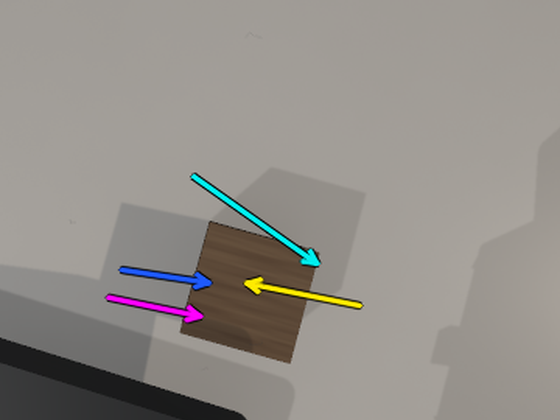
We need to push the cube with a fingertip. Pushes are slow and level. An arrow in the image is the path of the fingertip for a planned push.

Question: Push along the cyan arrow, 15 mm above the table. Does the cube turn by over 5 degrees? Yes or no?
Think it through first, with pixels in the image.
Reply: The push goes from (193, 176) to (316, 263).
In the image, it goes mostly right.
The center of mass is at (246, 285).
The push's line passes above the center of mass.
Pushing right, above the center of mass, turns it clockwise.
Answer: Yes
